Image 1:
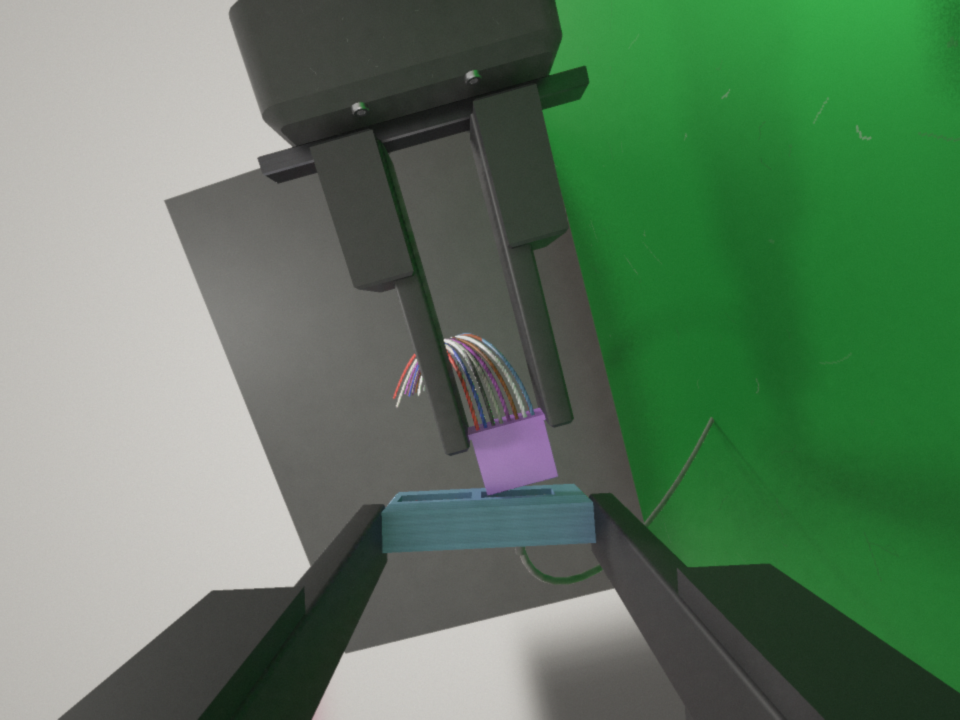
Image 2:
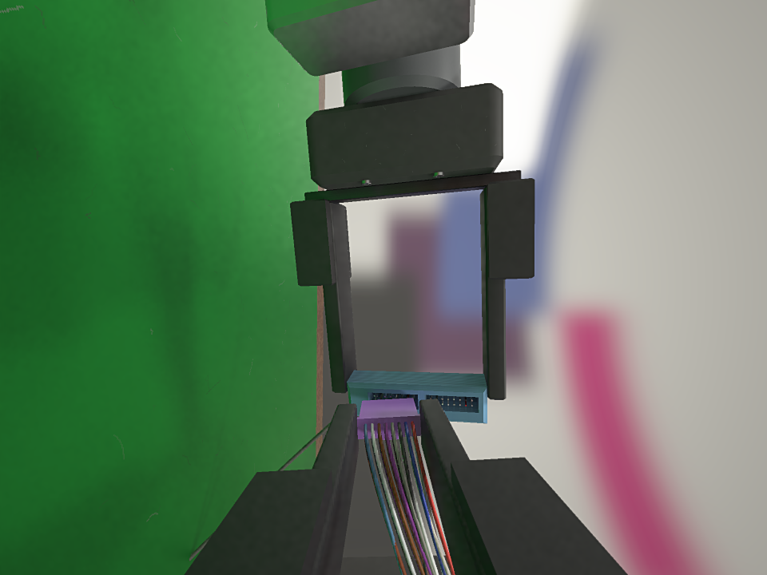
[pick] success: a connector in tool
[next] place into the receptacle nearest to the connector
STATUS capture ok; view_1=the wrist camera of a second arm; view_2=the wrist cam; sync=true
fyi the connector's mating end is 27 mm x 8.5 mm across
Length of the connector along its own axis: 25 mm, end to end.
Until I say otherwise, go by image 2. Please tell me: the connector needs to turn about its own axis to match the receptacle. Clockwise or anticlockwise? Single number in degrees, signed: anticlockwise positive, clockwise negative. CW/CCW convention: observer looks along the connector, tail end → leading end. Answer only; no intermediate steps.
0
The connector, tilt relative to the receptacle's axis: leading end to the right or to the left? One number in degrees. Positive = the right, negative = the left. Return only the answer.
-7
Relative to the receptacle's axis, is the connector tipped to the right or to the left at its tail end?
Right
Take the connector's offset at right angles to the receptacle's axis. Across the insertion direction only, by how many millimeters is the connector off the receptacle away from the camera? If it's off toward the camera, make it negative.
+1.9 mm
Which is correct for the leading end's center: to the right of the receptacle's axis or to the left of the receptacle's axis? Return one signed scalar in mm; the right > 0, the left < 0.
-1.5
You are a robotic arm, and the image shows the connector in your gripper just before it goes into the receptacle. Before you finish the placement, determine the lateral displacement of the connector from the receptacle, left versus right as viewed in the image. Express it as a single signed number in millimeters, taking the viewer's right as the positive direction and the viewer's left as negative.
-1.5 mm
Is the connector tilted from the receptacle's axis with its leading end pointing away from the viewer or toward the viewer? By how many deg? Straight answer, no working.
Away, 17 degrees
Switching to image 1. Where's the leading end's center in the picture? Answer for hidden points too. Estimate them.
[521, 481]
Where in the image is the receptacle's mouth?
[517, 492]
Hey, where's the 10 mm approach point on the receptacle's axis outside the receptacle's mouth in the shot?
[515, 465]
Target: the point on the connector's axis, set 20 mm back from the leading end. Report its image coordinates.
[508, 432]
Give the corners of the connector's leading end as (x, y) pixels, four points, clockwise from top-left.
[486, 485], [553, 467], [558, 476], [487, 496]
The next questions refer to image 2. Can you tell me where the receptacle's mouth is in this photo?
[392, 400]
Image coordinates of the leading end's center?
[388, 407]
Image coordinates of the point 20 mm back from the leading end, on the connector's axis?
[388, 423]
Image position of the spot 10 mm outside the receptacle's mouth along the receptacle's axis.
[389, 412]
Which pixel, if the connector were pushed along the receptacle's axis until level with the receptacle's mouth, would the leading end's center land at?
[389, 402]
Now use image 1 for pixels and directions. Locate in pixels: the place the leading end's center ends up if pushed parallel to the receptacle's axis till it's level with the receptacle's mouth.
[521, 491]
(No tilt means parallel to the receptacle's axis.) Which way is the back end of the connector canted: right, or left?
It's canted left.
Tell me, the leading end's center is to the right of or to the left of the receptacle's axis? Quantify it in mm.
Right, 1.9 mm
